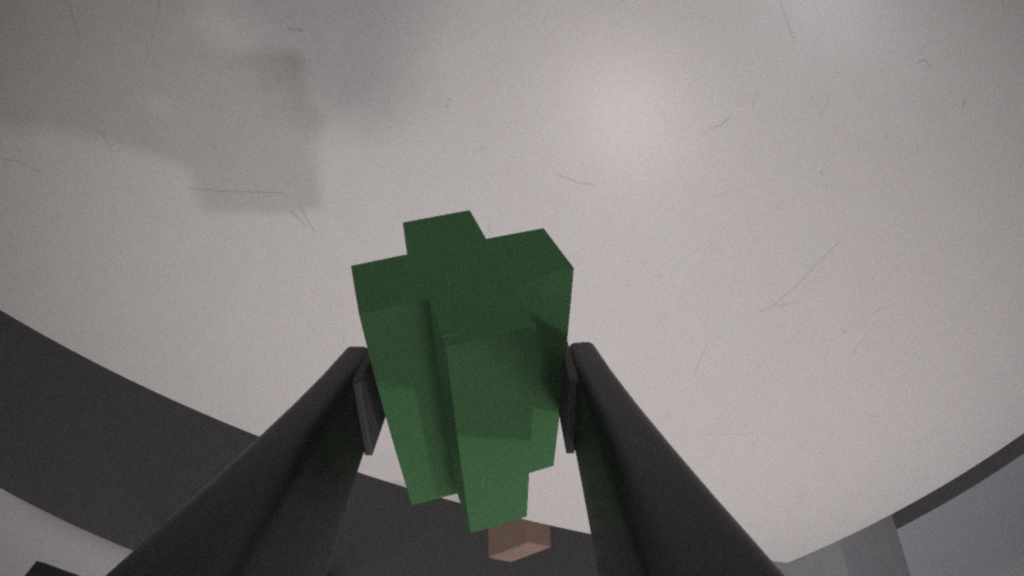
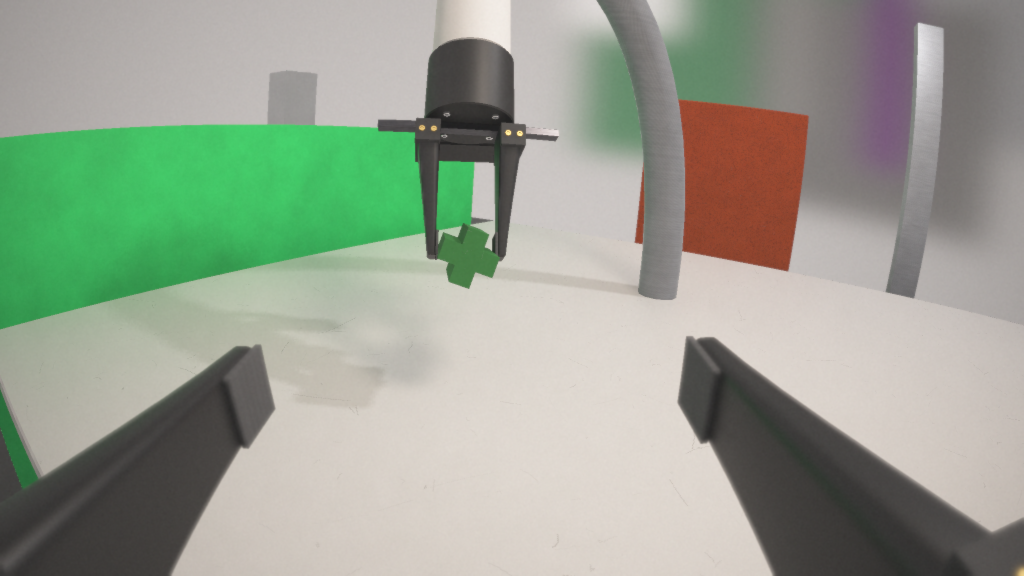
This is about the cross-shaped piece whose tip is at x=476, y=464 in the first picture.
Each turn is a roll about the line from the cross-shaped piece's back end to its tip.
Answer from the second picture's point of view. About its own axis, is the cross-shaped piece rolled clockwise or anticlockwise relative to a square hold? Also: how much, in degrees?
clockwise, 18 degrees
